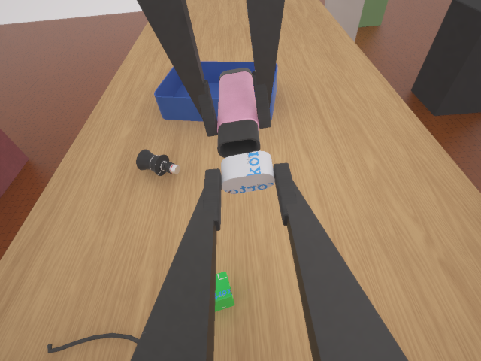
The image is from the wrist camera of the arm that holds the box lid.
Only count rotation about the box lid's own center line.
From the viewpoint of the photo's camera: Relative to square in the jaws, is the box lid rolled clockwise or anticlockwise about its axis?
Anticlockwise
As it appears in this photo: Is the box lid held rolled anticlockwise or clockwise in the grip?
Anticlockwise
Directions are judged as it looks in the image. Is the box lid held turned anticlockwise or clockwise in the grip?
Anticlockwise
